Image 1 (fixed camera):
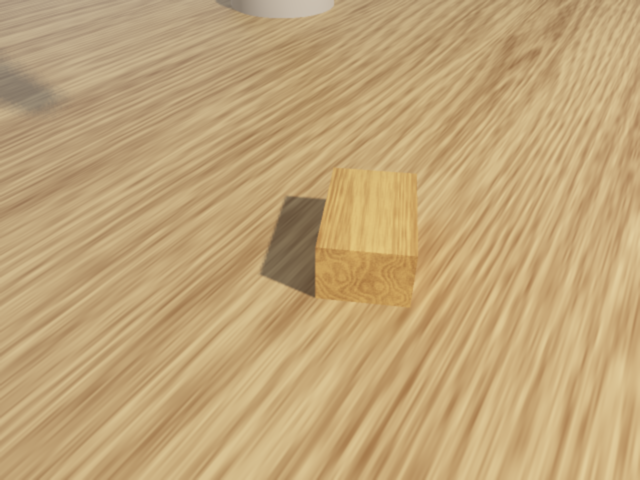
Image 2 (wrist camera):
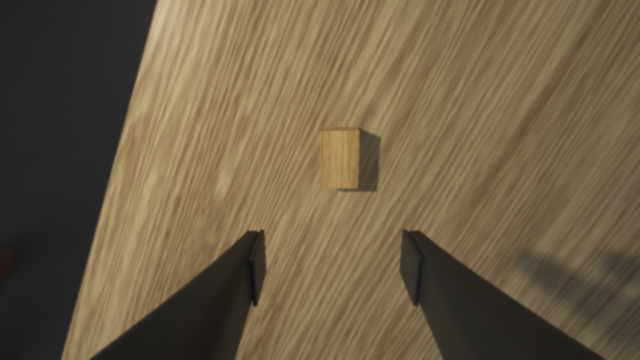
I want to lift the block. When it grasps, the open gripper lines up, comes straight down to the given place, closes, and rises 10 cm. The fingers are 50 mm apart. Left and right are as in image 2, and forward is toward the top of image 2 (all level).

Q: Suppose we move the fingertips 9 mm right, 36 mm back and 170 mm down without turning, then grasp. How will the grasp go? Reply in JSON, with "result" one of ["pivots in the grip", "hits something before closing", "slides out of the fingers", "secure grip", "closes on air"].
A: {"result": "secure grip"}

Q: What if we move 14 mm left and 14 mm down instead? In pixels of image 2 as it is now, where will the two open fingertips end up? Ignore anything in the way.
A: (237, 232) and (359, 232)

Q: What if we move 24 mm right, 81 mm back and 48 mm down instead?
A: (327, 332) and (413, 332)
